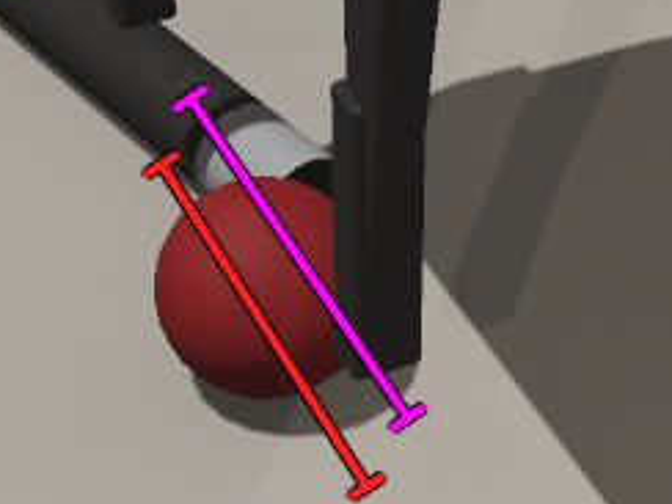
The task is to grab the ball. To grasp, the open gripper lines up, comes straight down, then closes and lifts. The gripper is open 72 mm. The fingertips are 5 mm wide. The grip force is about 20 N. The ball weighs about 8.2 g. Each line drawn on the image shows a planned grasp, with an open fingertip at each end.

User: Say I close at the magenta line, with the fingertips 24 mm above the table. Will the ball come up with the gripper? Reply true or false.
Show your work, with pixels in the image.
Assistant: Open fingertips: (190, 98) and (407, 417)
Way in: clear.
The fingers overlap it by 5 mm from their tips.
They meet a corner or a slope.
That's too steep for friction to hold.
Answer: false
